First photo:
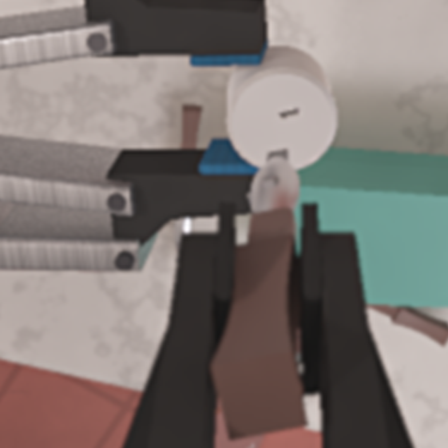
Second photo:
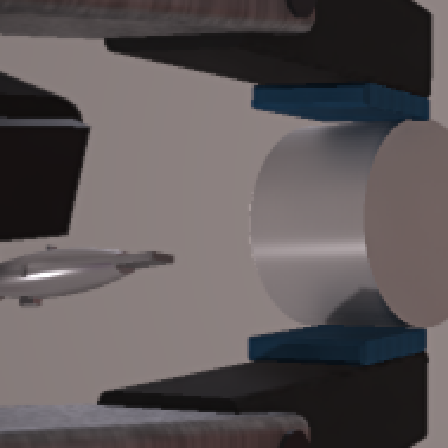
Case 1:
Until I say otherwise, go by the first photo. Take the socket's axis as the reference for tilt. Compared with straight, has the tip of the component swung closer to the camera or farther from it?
farther
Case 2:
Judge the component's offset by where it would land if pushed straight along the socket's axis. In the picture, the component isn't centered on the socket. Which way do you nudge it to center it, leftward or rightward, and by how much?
Rightward, 3.2 mm
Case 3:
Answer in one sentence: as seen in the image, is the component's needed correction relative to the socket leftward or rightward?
Its needed correction is rightward.
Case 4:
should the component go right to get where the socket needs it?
yes
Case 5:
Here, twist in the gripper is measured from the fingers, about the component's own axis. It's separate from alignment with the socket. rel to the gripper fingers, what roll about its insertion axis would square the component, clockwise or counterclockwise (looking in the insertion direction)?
clockwise
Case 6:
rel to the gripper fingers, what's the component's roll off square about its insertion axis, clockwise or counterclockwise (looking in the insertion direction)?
counterclockwise
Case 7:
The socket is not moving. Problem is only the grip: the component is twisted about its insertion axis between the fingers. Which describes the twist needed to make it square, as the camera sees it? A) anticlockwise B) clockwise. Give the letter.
B
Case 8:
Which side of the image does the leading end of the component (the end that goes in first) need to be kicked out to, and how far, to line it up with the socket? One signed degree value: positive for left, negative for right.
3.3°
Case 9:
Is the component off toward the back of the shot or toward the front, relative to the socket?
Toward the front
